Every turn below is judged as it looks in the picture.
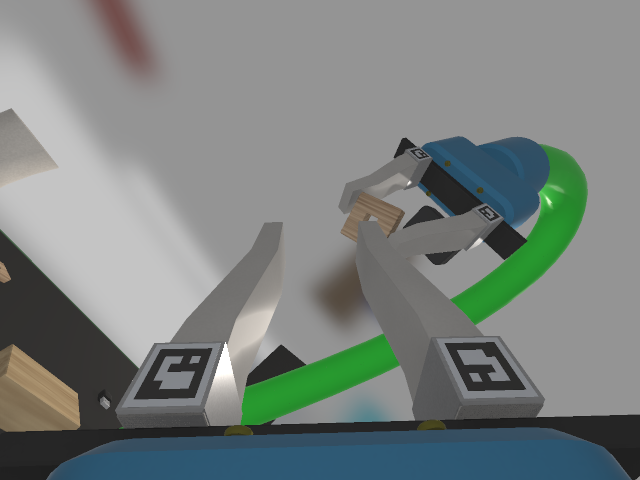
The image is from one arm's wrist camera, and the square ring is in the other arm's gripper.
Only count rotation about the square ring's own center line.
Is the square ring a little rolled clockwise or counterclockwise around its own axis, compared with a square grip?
Counterclockwise
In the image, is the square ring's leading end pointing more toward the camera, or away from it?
Toward
